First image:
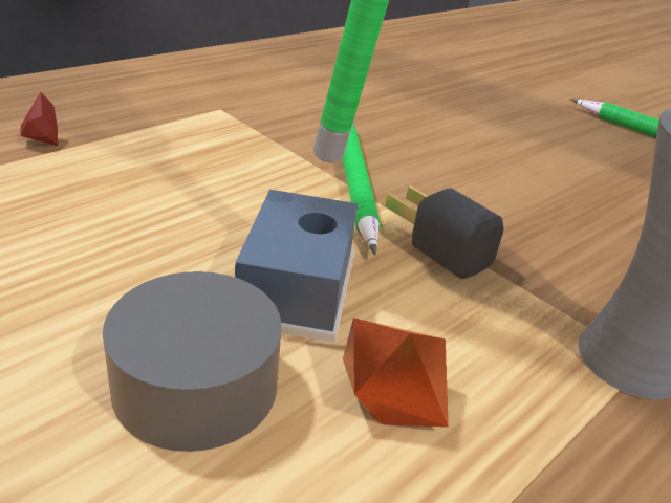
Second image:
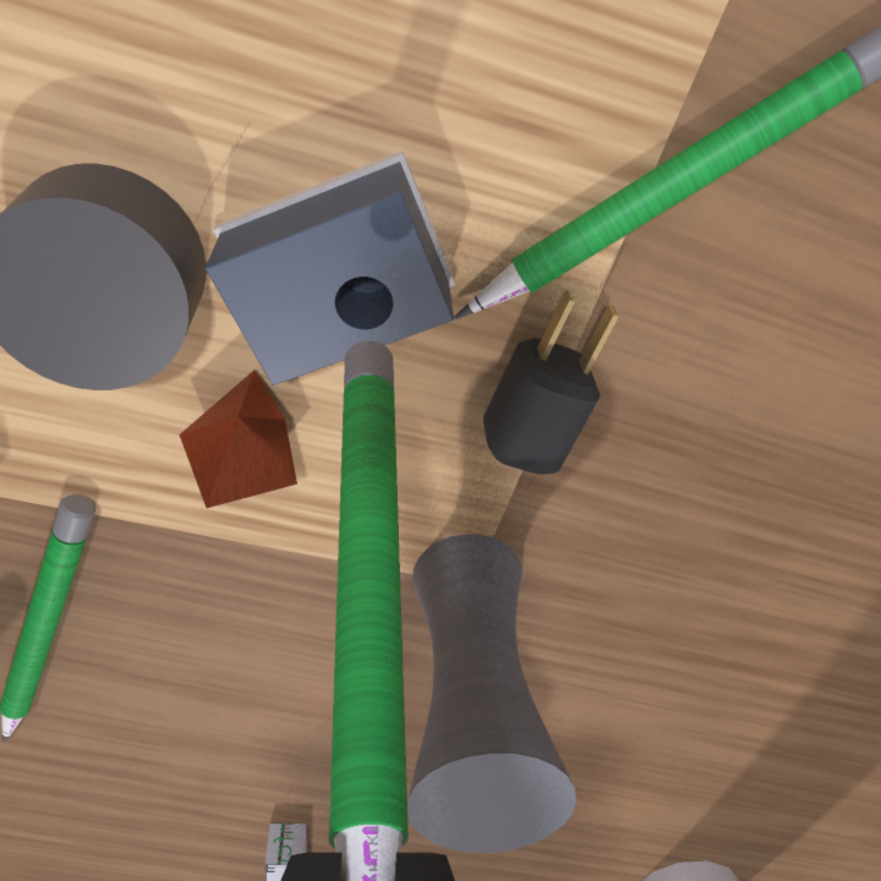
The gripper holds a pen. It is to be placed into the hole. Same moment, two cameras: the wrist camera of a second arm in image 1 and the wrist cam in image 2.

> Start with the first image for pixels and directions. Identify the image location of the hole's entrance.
(317, 223)
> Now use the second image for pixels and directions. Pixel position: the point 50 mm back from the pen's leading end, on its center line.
(368, 533)
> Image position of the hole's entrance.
(364, 303)
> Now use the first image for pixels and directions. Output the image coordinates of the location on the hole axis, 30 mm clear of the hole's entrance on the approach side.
(325, 148)
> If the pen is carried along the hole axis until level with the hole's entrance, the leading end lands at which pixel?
(320, 221)
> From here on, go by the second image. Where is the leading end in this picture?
(369, 357)
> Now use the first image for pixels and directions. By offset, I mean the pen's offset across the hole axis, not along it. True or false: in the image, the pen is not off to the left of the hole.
True
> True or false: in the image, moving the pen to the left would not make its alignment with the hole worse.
True
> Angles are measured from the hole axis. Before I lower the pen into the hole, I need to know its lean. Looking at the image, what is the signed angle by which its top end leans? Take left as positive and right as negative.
-8°
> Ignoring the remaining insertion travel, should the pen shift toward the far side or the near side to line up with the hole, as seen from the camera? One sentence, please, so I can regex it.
It should shift toward the near side.
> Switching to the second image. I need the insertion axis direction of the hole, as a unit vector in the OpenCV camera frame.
[-0.05, -0.57, 0.82]
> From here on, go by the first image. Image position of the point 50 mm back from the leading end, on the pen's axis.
(366, 12)
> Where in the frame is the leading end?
(327, 155)
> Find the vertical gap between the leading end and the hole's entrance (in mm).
26.5 mm
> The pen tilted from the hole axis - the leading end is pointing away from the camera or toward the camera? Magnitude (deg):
Away, 3 degrees
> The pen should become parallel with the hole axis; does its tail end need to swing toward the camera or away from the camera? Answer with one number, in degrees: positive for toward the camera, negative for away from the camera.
-3
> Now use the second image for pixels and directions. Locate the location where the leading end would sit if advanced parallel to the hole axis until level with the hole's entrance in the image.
(371, 303)
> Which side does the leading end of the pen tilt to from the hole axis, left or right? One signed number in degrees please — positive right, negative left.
-1
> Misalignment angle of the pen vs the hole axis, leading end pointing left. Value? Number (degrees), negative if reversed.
1
